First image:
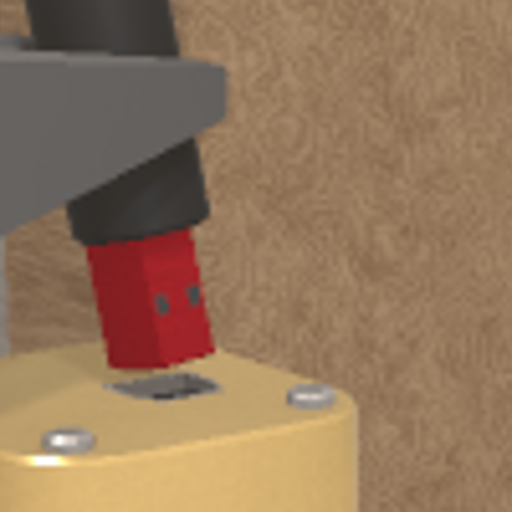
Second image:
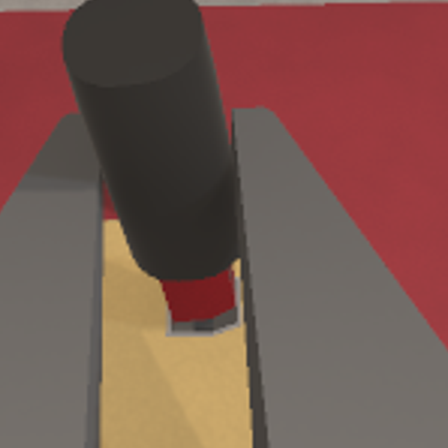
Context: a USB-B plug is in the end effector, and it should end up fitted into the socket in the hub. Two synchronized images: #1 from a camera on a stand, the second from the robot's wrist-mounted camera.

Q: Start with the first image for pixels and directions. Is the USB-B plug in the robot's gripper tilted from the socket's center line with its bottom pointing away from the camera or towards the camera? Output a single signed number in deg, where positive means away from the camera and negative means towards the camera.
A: -4
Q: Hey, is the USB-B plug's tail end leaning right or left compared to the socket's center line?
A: left
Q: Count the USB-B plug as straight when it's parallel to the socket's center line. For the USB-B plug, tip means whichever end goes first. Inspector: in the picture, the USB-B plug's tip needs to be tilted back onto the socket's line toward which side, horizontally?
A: Left
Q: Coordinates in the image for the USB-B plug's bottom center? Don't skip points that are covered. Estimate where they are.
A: (167, 360)
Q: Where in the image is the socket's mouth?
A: (168, 387)
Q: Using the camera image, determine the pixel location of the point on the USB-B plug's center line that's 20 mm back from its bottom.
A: (125, 143)
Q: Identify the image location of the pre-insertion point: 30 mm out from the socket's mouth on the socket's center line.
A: (158, 58)
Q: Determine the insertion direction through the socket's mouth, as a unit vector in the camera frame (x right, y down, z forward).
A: [0.02, 0.97, 0.26]
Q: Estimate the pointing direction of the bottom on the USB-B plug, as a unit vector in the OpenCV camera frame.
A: [0.18, 0.96, 0.20]
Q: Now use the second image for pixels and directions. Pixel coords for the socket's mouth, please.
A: (203, 301)
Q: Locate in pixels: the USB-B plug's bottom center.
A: (203, 288)
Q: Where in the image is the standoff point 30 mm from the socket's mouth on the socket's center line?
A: (204, 127)
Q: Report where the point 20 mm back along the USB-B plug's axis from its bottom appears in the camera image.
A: (177, 193)
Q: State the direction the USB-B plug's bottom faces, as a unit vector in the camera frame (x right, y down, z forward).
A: [0.17, 0.66, 0.73]
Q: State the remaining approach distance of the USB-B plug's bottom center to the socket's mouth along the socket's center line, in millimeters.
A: 2.5 mm
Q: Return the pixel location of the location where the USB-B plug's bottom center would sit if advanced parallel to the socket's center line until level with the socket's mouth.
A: (203, 301)
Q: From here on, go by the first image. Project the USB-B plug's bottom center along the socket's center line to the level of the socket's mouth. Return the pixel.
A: (168, 387)
